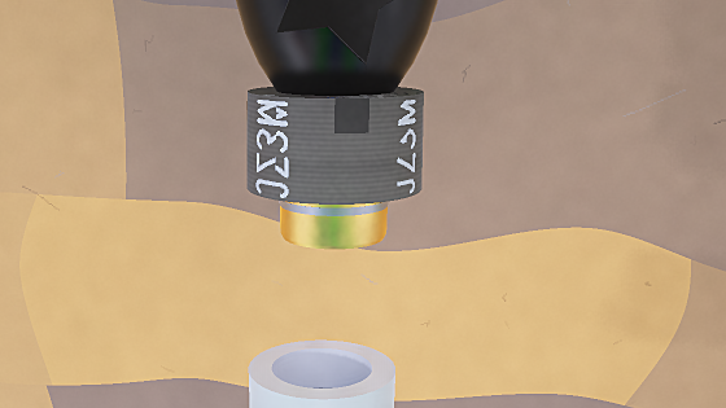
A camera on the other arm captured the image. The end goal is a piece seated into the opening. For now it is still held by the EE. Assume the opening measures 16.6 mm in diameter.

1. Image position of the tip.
(333,236)

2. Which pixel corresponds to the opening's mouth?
(321,367)

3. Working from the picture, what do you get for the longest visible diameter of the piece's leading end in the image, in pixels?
100 px

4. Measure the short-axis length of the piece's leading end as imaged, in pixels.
25 px

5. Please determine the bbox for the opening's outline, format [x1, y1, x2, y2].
[271, 348, 372, 388]

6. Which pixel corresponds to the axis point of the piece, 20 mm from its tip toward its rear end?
(335,98)

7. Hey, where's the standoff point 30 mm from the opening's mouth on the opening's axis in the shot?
(323,182)

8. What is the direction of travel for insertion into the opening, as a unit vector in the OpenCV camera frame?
[0.00, 0.91, 0.41]

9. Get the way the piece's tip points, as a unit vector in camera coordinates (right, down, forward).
[0.00, 0.91, 0.41]

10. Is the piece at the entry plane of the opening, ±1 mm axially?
No

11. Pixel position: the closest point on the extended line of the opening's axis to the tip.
(322,236)

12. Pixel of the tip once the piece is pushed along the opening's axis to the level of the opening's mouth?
(331,367)

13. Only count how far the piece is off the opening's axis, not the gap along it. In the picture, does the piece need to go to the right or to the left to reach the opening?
It needs to go to the left.

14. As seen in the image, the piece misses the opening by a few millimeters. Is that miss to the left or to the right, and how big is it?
To the right, 1.6 mm
